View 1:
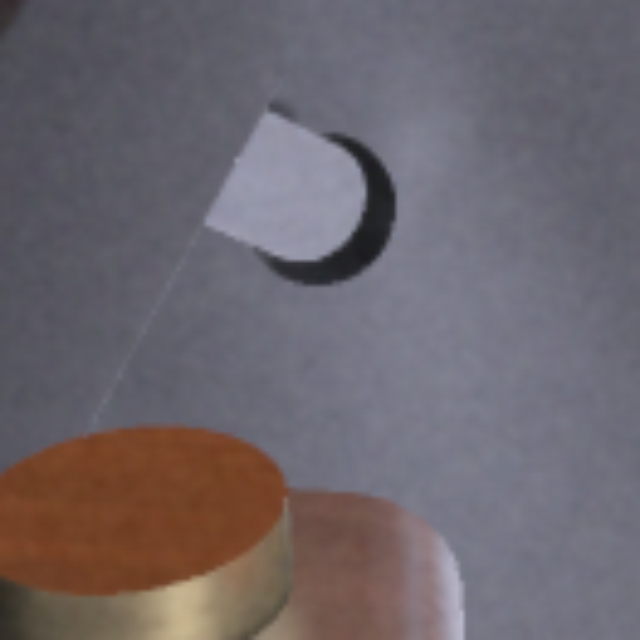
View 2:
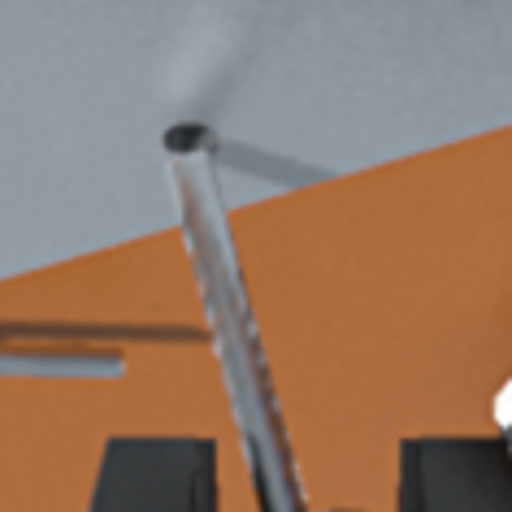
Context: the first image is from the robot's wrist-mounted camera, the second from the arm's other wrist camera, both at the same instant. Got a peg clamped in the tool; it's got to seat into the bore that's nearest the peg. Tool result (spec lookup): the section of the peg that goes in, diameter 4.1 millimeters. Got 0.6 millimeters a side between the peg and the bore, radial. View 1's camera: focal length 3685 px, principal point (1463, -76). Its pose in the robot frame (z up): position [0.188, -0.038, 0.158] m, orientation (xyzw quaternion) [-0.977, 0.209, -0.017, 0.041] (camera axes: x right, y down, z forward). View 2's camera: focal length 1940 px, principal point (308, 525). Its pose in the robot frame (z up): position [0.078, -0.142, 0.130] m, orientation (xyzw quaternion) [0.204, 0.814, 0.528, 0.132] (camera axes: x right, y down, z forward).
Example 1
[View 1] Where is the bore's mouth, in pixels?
(319, 208)
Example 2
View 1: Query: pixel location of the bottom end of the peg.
(316, 205)
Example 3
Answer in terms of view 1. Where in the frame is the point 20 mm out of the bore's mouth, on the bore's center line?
(118, 200)
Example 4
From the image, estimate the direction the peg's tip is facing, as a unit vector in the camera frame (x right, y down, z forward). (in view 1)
[0.23, 0.31, 0.92]
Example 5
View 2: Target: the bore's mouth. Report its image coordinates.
(191, 140)
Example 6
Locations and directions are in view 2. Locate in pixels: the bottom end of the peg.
(186, 158)
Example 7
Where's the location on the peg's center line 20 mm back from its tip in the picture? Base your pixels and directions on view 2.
(245, 370)
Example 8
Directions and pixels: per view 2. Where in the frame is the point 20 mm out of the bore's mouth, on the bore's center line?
(186, 338)
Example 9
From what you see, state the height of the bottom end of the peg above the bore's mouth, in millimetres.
1.8
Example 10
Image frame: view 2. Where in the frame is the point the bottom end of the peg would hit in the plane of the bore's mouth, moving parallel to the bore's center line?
(187, 141)
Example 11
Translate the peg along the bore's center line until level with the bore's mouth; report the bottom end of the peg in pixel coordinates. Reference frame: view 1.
(331, 205)
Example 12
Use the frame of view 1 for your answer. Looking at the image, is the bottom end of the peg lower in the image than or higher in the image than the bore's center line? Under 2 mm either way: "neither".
neither
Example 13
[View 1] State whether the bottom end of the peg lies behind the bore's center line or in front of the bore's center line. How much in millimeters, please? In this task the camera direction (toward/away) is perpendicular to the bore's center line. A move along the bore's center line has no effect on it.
0.4 mm in front
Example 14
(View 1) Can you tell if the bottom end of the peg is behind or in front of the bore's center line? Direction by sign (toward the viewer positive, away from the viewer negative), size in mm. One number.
0.4
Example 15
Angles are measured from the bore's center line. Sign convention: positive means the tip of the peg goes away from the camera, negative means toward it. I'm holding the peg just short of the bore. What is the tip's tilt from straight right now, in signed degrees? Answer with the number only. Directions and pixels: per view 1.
-15
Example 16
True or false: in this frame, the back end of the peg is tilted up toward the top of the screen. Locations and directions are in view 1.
True
